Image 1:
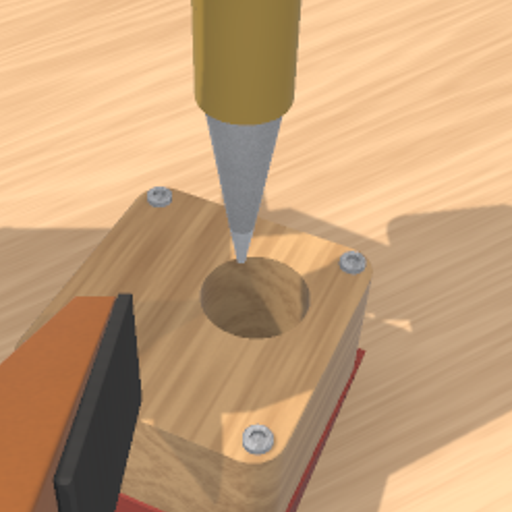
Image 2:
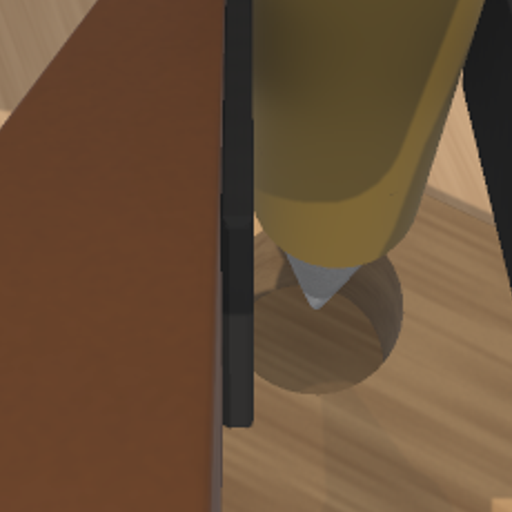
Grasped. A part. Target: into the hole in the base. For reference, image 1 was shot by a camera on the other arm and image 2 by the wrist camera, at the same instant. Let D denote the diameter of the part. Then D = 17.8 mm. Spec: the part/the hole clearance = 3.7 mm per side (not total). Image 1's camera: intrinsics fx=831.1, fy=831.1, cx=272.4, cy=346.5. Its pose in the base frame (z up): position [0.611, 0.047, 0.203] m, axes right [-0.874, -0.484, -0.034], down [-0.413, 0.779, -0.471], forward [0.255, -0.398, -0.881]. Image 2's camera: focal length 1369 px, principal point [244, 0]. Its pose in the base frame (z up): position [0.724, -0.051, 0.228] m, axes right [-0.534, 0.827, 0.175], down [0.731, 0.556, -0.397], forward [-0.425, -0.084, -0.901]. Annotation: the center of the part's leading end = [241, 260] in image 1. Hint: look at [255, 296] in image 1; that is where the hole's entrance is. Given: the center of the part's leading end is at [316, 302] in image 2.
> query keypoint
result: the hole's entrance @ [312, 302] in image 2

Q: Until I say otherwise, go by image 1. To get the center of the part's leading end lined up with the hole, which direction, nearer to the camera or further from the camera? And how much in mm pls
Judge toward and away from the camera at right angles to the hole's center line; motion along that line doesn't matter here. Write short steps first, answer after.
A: Image 1: leading end at [241, 260], hole at [255, 296]
Image 2: leading end at [316, 302], hole at [312, 302]
Let g be the gap along the axis, d the offset away from image 1's camera, and s the offset to the right in image 1
s ≈ -3.4 mm
In image 1 it looks 7.6 mm out along the axis: 0.67 g + 0.74 d + 0.01 s = 7.6
In image 2 it looks 0.5 mm across the axis (right is positive): -1.0 d - 0.09 s = 0.5
Solving: g = 11.6 mm, d = -0.2 mm
Answer: Further, 0.2 mm
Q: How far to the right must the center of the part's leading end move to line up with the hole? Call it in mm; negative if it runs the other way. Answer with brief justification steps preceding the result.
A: Leading end at [241, 260], hole at [255, 296]
Gap along the axis ≈ 11.5 mm
Pushed straight in, it lands at [240, 296]
Its miss has a component of 14.9 px to the left
Scale that way ≈ 4.37 px/mm
Offset = 14.9 / 4.37 = 3.4 mm
Answer: 3.4
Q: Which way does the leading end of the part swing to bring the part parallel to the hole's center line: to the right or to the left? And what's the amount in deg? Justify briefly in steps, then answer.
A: Leading end at [241, 260]
50 mm back along its center line: [245, 54]
If it were straight, that would be at [246, 54]
The difference has a component of 1.0 px to the left
At about 5.85 px/mm, that's 1.0 / 5.85 = 0.2 mm
Its tail end leans asin(0.2 / 50) = 0° that way
Answer: 0°
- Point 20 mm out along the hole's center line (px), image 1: [258, 232]
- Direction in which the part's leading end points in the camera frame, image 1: [-0.04, 0.62, 0.78]
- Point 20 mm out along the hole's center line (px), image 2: [319, 256]
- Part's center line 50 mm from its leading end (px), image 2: [339, 156]
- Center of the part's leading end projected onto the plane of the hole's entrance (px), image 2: [312, 326]
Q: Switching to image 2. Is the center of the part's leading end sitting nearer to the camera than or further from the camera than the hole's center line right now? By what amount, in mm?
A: Nearer, 3.4 mm
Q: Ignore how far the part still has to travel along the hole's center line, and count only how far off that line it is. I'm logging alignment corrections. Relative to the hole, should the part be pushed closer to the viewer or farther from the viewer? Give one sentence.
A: It should be pushed farther from the viewer.
